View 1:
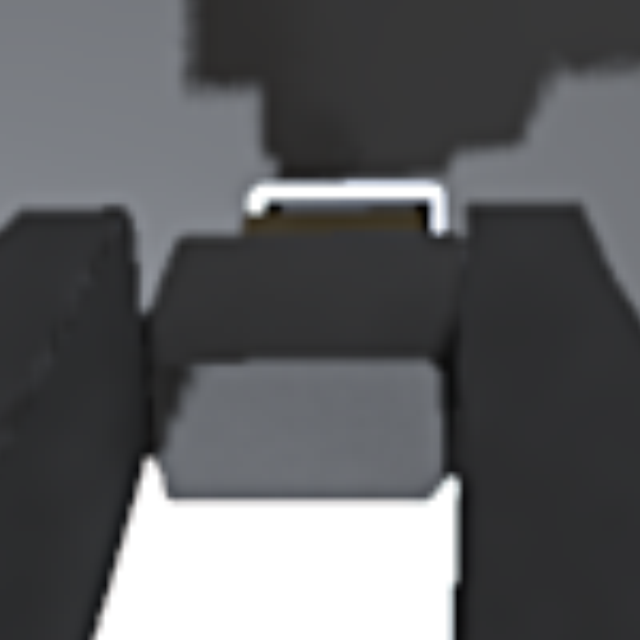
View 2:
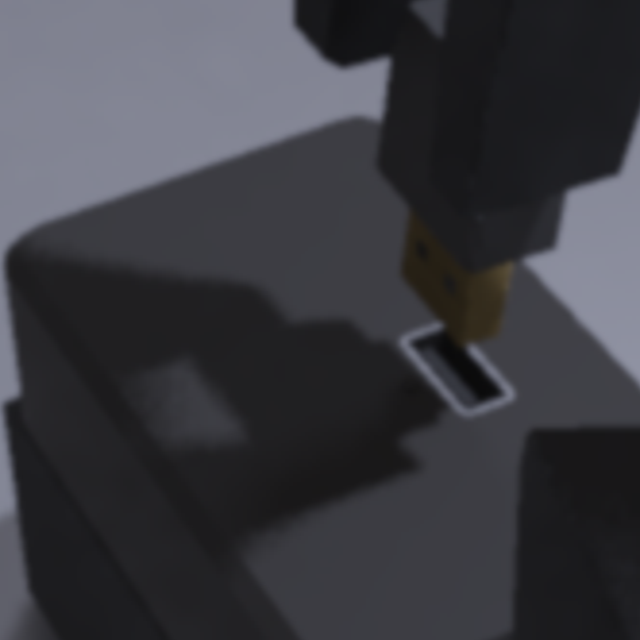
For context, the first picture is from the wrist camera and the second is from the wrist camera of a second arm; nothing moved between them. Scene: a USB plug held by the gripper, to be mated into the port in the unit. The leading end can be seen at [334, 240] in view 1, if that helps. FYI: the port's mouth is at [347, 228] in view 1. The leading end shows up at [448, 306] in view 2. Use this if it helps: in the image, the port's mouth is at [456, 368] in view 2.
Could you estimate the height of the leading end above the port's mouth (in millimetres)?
9.3 mm

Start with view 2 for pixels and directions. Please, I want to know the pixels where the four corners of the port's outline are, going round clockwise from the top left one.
[404, 341], [447, 325], [510, 395], [466, 412]

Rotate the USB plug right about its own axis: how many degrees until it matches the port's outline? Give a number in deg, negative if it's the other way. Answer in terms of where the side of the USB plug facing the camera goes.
-1

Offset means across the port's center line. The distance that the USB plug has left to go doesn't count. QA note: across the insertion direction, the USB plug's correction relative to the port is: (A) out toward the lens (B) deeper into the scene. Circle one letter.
B

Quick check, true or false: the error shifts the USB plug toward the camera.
True

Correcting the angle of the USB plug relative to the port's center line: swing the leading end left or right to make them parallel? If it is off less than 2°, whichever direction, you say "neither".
right

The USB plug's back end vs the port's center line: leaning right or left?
right

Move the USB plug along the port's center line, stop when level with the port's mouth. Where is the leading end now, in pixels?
[448, 378]

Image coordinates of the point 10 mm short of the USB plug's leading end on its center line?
[461, 225]

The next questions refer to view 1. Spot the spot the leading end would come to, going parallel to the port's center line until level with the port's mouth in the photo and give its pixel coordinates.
[335, 208]

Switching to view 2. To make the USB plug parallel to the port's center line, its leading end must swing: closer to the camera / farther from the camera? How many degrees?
0°

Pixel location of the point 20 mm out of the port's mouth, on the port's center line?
[458, 209]

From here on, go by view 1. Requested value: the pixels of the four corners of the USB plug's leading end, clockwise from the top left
[244, 209], [423, 207], [424, 271], [247, 273]

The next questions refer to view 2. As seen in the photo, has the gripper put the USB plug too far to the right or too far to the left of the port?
It has put it too far to the left.

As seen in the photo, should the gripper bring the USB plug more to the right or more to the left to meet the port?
It should bring it more to the right.

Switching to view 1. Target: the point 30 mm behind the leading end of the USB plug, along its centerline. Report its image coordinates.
[298, 424]

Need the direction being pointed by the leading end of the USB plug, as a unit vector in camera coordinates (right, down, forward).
[0.02, -0.37, 0.93]

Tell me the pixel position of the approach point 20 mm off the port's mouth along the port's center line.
[348, 304]

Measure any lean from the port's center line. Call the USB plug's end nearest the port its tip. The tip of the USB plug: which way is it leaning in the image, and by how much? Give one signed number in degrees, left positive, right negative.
-4°

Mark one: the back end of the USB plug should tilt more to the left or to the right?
right
